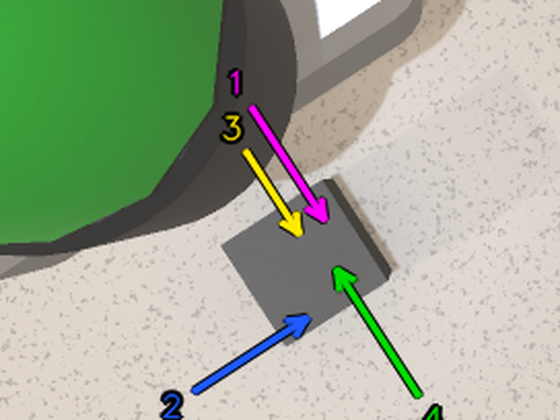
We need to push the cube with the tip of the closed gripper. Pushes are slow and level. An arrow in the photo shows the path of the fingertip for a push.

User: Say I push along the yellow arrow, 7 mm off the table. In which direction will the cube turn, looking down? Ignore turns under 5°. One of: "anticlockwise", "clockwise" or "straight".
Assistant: straight
